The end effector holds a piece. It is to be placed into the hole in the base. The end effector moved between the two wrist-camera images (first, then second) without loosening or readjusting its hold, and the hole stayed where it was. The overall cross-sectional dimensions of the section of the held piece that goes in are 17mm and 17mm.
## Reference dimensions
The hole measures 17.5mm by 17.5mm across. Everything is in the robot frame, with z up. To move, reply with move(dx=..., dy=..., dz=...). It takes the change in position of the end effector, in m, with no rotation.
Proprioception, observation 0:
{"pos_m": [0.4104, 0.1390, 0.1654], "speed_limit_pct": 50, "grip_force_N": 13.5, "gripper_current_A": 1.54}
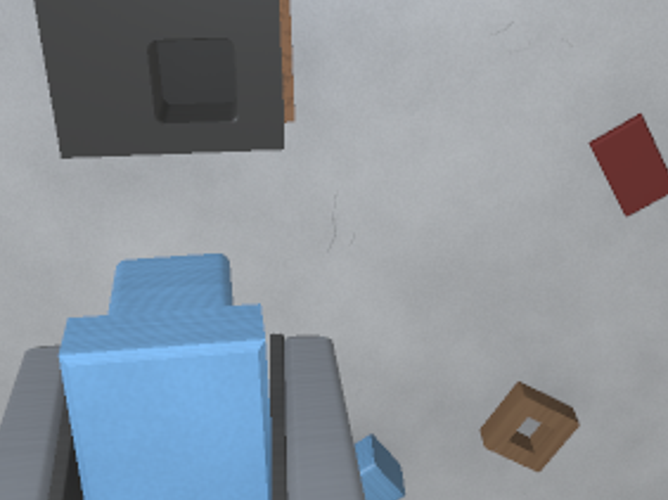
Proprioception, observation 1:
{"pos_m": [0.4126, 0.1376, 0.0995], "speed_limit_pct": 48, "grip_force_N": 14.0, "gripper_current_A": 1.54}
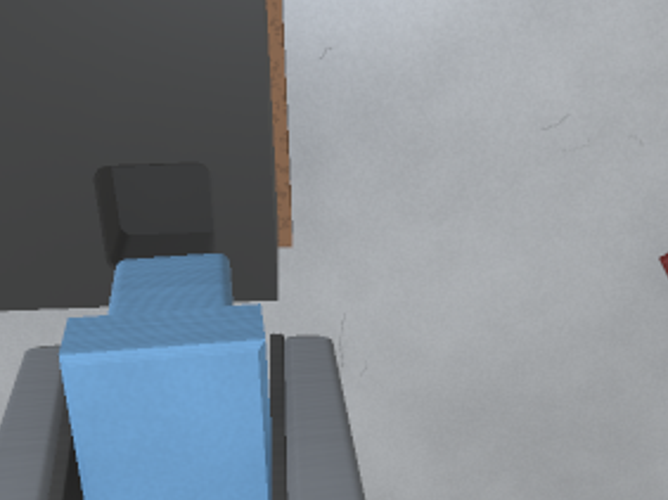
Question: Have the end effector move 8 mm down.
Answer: move(dx=0.0000, dy=0.0000, dz=-0.0080)
